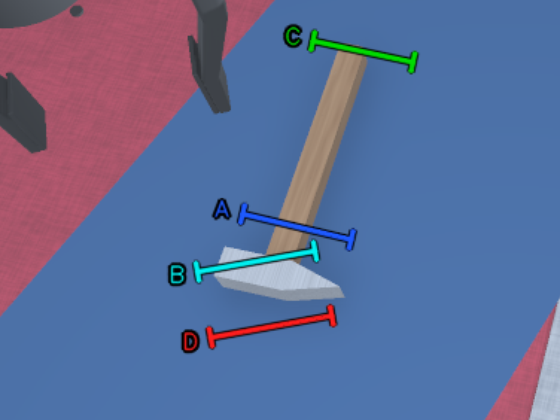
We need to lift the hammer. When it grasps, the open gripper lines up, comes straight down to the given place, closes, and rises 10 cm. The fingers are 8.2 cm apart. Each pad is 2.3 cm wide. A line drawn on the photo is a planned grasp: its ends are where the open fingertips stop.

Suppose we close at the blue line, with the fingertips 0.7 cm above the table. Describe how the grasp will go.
It's held firmly, and lifts cleanly.
